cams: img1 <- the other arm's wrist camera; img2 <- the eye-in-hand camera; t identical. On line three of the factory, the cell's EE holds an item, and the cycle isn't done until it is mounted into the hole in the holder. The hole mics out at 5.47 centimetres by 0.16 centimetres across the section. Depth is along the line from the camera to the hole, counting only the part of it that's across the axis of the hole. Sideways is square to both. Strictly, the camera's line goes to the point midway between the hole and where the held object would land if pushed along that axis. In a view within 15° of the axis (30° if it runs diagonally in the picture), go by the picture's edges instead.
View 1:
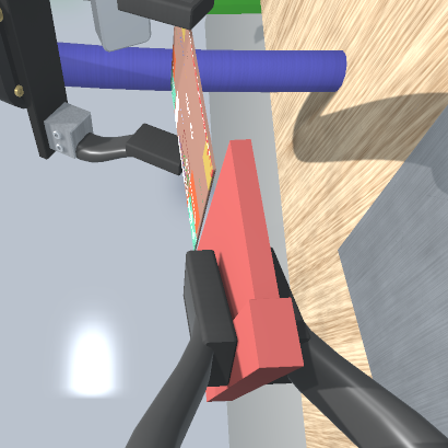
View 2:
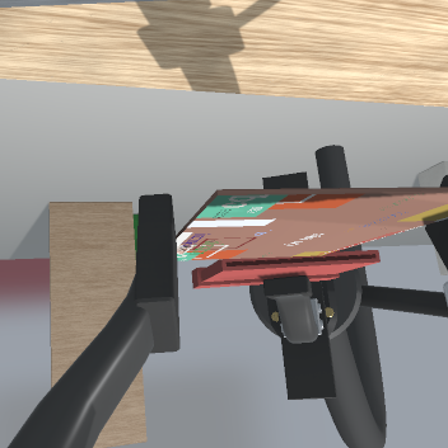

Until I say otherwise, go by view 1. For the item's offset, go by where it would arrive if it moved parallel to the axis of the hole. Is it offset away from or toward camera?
Away
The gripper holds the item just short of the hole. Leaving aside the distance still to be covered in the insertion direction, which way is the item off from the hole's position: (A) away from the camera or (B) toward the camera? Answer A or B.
A
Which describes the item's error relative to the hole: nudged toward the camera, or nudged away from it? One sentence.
It's nudged away from the camera.
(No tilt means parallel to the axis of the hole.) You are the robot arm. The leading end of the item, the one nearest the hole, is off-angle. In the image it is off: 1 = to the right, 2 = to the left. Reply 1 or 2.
1
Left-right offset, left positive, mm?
5 mm
